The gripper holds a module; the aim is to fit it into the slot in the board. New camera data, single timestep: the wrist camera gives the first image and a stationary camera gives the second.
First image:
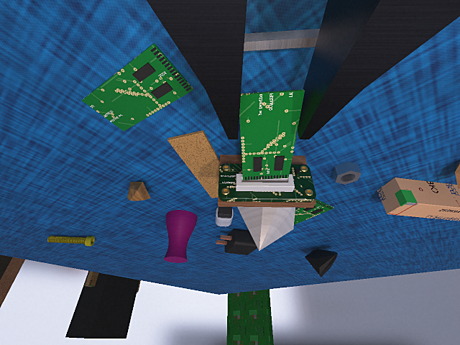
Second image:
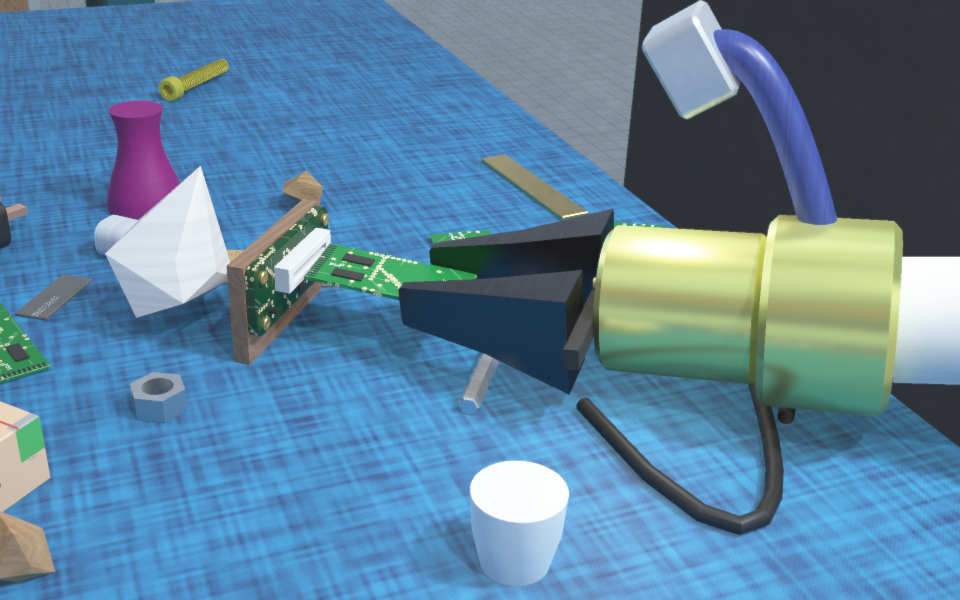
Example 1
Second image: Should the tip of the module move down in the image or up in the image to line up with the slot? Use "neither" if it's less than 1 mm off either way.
neither
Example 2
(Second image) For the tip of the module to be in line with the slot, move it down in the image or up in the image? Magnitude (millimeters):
1 mm down
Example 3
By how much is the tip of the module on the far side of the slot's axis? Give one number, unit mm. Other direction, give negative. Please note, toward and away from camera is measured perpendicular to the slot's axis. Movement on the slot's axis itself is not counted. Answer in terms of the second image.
0
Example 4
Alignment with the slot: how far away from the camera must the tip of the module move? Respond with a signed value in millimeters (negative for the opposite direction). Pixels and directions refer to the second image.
0
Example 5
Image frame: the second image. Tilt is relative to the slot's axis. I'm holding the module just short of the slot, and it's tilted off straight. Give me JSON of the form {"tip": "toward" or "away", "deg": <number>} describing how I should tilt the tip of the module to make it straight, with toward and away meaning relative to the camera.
{"tip": "away", "deg": 6}
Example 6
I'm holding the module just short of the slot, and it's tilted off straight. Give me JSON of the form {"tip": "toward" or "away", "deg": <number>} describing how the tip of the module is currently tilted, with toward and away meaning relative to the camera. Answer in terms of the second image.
{"tip": "toward", "deg": 6}
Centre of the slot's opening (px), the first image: [264, 179]
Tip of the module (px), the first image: [265, 178]
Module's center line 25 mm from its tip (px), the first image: [267, 153]
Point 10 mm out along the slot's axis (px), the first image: [266, 171]
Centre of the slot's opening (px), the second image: [311, 260]
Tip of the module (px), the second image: [317, 260]
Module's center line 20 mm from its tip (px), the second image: [361, 270]
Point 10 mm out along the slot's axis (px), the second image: [332, 264]
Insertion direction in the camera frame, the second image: [-0.95, -0.17, 0.25]
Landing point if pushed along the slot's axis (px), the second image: [311, 259]
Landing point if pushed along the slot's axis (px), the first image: [264, 180]
